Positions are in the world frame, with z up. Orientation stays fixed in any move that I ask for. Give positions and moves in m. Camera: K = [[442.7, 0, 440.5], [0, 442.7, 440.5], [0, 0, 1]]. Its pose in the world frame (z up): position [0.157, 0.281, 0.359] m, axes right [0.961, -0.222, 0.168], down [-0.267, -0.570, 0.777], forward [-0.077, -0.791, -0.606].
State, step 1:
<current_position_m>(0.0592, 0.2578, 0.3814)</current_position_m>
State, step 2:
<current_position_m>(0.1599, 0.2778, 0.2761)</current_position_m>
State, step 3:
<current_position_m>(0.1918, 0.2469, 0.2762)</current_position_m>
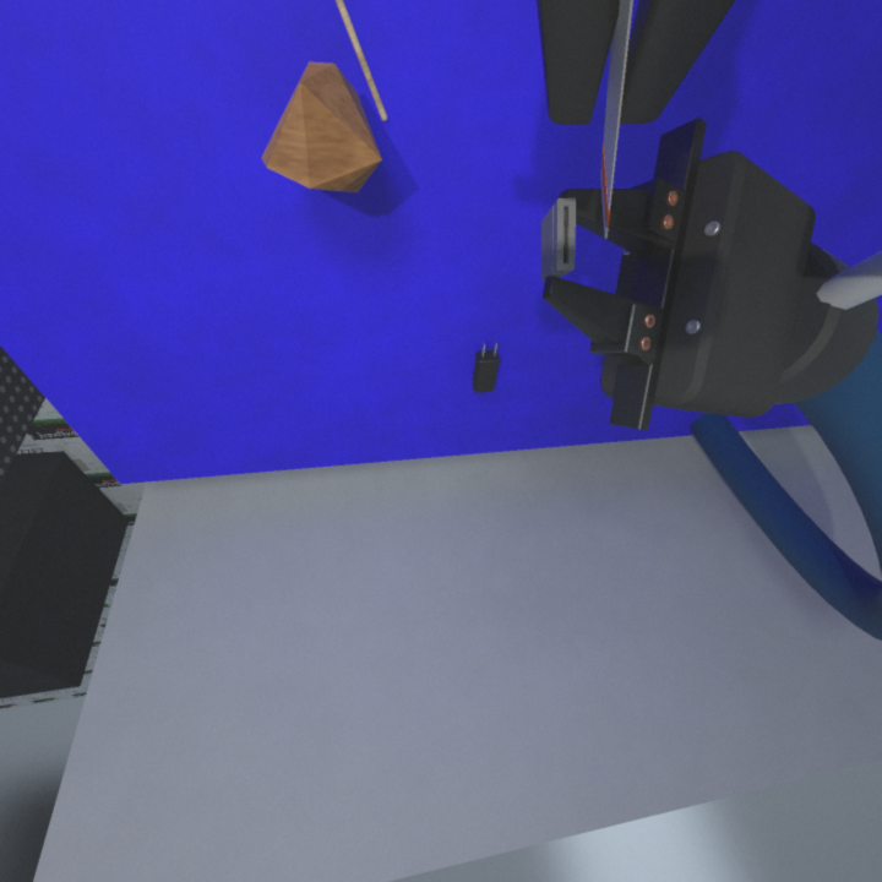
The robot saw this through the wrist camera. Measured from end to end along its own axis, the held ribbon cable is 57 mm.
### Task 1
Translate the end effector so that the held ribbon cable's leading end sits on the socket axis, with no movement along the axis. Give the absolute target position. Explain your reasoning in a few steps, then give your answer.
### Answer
Now at (0.1918, 0.2469, 0.2762)
Move by (0.0003, 0.0012, -0.0011)
x: 0.1918 + 0.0003 = 0.1921
y: 0.2469 + 0.0012 = 0.2481
z: 0.2762 - 0.0011 = 0.2751
Answer: (0.1921, 0.2481, 0.2751)
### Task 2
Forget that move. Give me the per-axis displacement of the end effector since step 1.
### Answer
(0.1326, -0.0109, -0.1052)
